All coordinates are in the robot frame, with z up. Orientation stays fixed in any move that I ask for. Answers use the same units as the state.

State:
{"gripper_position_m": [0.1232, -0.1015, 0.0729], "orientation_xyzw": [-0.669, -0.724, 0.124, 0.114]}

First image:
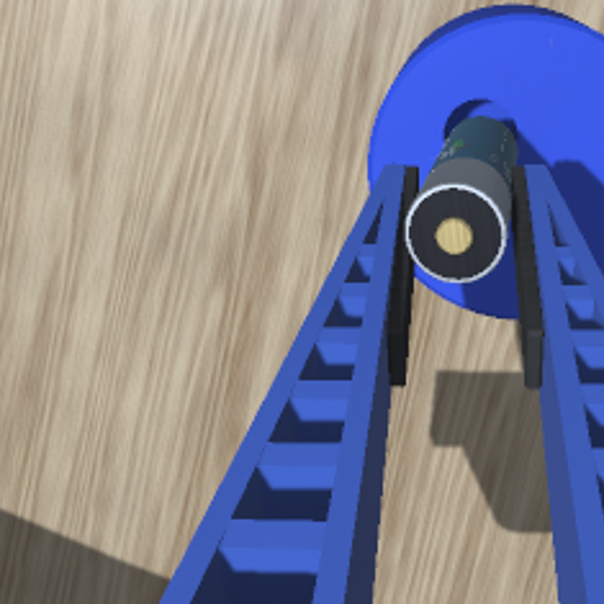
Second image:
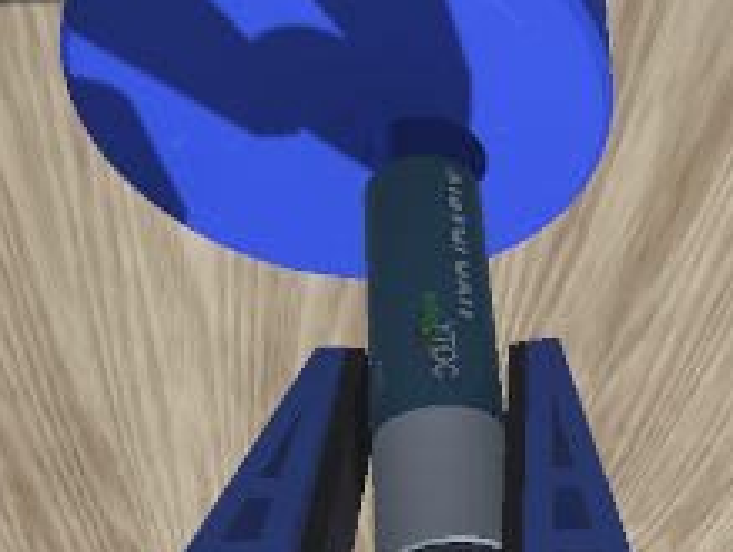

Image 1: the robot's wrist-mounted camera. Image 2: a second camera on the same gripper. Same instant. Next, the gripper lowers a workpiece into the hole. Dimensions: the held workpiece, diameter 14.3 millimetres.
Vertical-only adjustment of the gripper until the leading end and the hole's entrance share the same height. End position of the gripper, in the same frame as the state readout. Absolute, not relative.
[0.1232, -0.1015, 0.0657]
